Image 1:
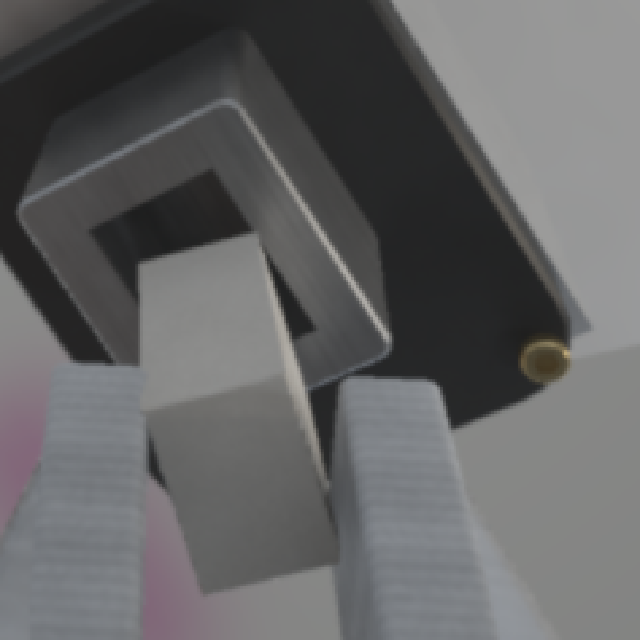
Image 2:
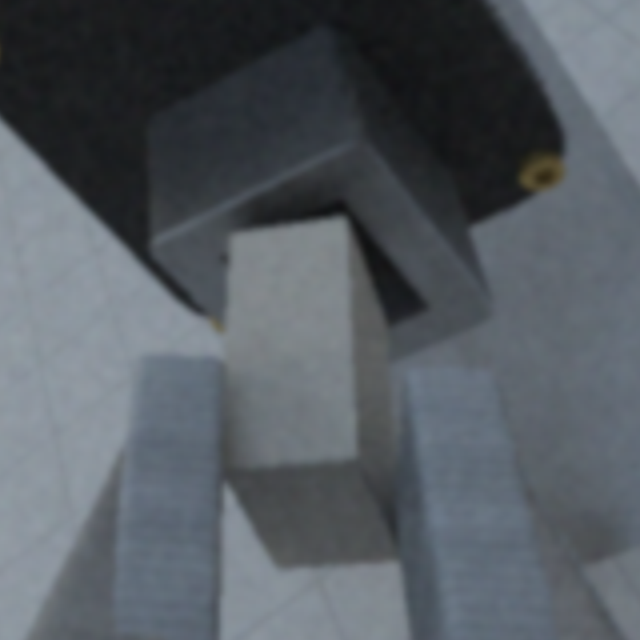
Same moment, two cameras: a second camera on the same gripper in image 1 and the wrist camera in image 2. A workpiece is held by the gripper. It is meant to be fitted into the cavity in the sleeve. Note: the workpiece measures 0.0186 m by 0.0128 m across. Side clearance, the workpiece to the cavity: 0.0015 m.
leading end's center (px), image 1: (222, 325)
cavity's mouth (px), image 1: (201, 279)
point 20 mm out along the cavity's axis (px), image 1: (187, 400)
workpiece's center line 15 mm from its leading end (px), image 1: (233, 408)
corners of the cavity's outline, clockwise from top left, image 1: (87, 230), (212, 167), (317, 329), (191, 386)
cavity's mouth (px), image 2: (327, 283)
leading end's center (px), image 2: (310, 277)
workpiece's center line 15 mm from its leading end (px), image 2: (312, 402)
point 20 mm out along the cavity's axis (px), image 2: (356, 441)
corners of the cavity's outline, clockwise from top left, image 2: (218, 256), (341, 197), (432, 308), (315, 361)
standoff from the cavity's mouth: 2 mm
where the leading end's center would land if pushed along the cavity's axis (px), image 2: (307, 261)
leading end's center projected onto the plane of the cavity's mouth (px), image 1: (223, 312)
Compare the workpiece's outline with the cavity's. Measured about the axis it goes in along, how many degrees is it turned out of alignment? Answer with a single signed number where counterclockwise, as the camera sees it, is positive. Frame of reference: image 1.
-15 degrees
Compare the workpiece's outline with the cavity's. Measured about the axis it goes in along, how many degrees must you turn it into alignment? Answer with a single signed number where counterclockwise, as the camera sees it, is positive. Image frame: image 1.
+15 degrees
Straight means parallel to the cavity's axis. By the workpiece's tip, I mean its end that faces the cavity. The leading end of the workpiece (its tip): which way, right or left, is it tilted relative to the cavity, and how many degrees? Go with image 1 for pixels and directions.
Left, 6°
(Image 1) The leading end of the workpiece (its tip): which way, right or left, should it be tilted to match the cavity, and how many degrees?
Right, 6°
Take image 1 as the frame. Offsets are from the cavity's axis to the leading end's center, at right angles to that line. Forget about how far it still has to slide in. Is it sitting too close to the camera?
No
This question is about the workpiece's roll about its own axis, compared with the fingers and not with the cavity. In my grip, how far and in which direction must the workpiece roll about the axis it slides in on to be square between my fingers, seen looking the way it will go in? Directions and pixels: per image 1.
18° clockwise
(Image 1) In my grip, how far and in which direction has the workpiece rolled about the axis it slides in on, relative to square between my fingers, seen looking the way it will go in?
18° counterclockwise
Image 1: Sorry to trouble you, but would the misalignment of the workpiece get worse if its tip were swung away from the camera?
Yes
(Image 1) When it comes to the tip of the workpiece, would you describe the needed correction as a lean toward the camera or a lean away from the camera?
Toward
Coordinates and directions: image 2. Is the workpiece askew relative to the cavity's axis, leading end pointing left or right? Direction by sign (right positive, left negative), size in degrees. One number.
7
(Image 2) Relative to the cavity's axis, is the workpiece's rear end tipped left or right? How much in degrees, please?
7° left
